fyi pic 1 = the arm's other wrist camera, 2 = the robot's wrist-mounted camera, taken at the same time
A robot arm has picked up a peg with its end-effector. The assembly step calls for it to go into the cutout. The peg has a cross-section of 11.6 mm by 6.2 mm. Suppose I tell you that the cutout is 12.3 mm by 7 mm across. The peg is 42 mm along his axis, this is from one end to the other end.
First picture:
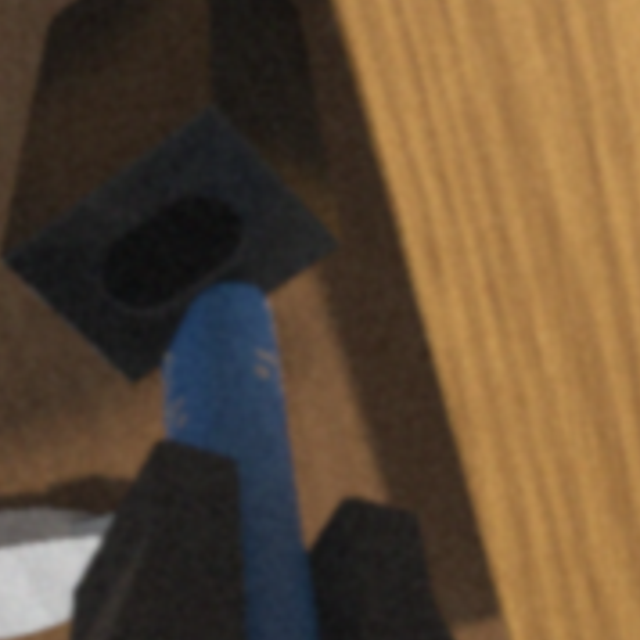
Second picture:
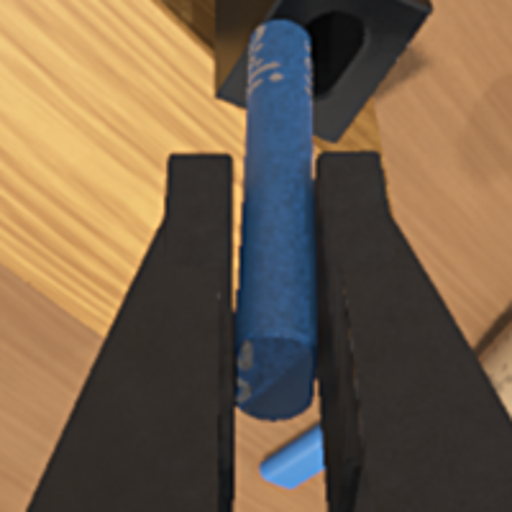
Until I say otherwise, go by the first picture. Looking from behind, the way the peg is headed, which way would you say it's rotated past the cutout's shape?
Counterclockwise.
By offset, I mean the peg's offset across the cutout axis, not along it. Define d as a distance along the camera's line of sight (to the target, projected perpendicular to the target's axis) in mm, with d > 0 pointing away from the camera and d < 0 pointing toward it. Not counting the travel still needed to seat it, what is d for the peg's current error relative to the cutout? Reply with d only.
5
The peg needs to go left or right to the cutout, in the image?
Left
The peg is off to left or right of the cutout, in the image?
Right
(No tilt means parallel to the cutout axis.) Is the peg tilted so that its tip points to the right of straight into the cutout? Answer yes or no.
no
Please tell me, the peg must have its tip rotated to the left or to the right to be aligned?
To the right.
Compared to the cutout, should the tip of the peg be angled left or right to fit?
Right.
